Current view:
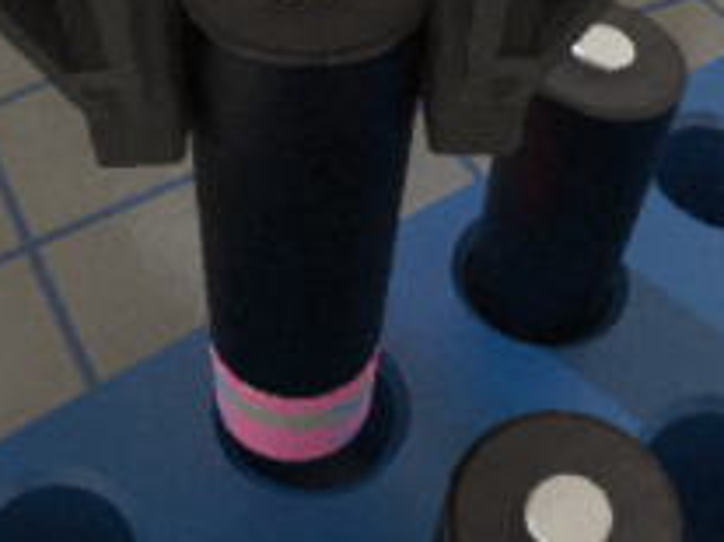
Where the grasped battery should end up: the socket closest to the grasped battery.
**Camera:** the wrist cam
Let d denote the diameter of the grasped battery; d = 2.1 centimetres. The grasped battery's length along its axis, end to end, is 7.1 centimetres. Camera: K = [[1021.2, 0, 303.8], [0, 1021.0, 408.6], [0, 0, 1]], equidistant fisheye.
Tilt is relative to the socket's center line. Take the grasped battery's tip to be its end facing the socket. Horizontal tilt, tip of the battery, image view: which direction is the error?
Left
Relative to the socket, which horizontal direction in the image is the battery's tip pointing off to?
Left
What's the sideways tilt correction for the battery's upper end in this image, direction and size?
Left, 3°
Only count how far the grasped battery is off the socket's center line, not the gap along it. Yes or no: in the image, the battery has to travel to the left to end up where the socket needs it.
No
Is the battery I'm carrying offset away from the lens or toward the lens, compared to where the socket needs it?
It's offset away from the lens.
